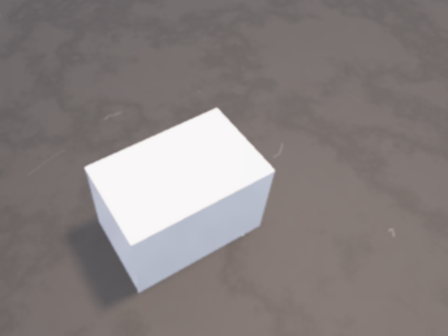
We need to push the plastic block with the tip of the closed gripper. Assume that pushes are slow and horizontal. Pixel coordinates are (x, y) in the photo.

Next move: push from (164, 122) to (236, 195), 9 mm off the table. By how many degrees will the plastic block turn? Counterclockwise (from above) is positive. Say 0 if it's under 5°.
-53
